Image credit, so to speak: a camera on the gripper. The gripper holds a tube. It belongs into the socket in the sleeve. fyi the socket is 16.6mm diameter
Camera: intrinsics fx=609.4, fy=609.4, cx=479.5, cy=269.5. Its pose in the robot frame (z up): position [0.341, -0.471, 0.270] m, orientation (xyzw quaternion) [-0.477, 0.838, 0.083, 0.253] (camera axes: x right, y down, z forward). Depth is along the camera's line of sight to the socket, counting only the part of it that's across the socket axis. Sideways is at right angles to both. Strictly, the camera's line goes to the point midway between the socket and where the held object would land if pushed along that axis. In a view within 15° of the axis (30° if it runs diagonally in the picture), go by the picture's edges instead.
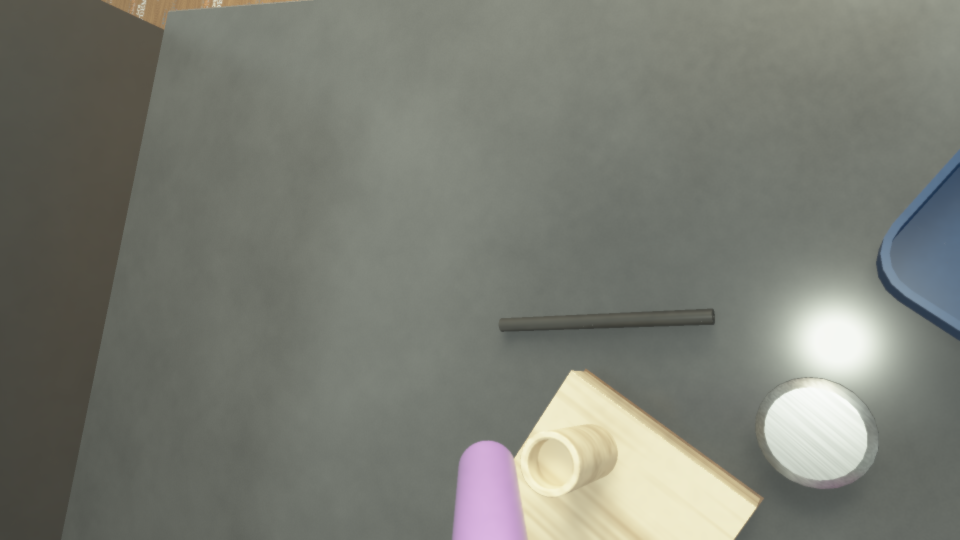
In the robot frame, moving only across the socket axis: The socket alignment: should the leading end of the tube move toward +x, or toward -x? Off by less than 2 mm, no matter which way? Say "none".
-x

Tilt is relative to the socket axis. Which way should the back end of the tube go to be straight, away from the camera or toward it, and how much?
Away from the camera, 23 degrees.

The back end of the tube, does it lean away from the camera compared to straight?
No

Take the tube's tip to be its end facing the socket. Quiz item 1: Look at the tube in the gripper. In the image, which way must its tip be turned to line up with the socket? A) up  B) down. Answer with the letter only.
B

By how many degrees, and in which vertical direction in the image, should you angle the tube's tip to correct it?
21° down

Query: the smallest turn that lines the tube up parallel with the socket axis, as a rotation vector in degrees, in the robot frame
[-18, 25, 2]

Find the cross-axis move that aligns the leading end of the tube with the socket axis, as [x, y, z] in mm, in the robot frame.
[-3.3, 1.9, 0.2]

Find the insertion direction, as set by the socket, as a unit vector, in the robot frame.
[-0.03, 0.07, -1.00]

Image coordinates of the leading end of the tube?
(487, 468)

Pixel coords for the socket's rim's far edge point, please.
(527, 470)

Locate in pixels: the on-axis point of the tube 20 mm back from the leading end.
(488, 499)

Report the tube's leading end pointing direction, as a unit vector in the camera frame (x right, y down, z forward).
[0.00, -0.05, 1.00]

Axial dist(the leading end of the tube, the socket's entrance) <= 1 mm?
no

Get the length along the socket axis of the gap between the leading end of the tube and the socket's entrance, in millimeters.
47.2

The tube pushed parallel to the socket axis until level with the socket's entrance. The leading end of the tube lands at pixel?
(549, 452)

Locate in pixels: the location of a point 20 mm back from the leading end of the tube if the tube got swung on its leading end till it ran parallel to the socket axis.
(450, 478)
